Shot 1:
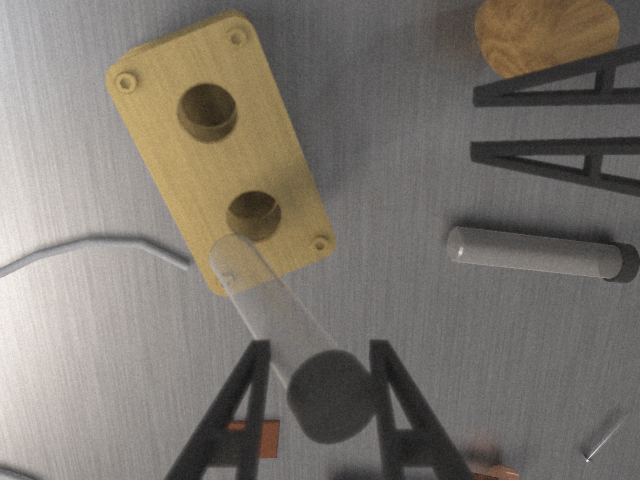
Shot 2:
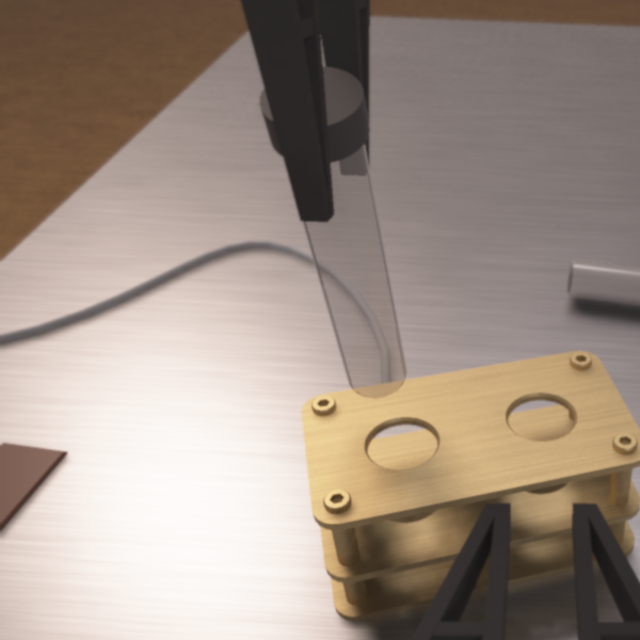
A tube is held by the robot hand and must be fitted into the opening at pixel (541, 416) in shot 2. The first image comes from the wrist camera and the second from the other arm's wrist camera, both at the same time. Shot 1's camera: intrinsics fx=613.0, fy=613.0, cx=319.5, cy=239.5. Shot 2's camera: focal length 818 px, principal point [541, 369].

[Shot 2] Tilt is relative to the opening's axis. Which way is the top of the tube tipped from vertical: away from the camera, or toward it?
toward
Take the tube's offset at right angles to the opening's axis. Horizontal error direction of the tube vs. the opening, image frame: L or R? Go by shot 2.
L
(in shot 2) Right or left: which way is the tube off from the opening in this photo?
It's off to the left.
